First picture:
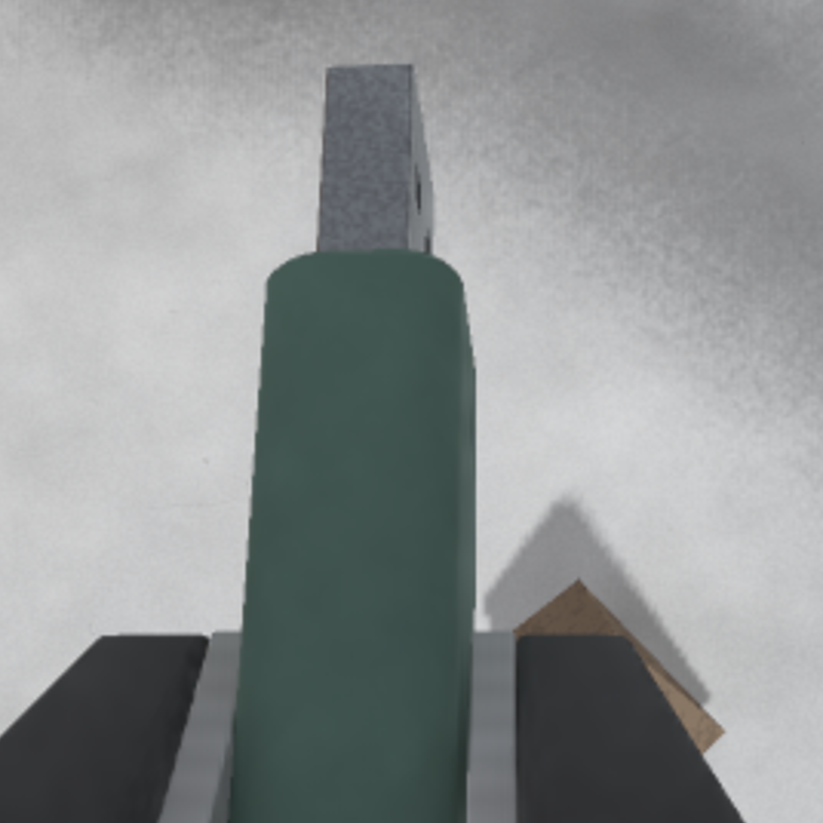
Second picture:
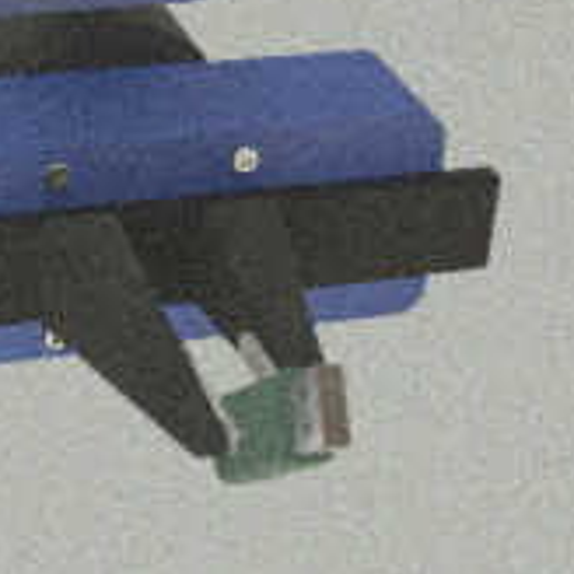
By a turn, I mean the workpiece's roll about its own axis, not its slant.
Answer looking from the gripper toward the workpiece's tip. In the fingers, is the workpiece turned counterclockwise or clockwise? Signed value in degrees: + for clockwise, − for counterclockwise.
-4

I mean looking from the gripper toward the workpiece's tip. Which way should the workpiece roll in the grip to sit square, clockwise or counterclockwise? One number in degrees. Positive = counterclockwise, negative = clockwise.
-4

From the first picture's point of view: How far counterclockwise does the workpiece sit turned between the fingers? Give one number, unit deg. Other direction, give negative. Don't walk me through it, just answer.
4
